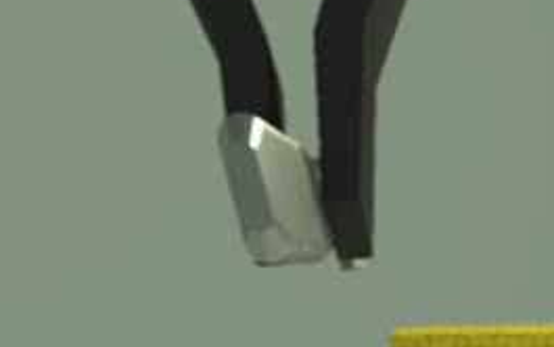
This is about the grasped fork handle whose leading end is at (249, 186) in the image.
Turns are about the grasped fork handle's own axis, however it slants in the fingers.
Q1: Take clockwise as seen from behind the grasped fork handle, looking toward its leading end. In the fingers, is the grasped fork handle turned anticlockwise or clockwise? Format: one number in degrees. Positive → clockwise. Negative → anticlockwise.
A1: 10
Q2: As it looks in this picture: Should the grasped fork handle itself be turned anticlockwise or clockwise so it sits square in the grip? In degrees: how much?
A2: 10° clockwise
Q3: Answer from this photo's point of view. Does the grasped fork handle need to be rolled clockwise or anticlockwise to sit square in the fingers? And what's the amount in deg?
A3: 10° clockwise
